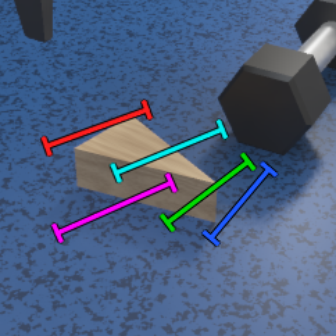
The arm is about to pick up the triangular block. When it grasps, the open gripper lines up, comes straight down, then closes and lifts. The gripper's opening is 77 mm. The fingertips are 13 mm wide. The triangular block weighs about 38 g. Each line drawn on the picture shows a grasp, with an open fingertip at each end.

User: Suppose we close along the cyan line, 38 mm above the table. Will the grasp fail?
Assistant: Yes
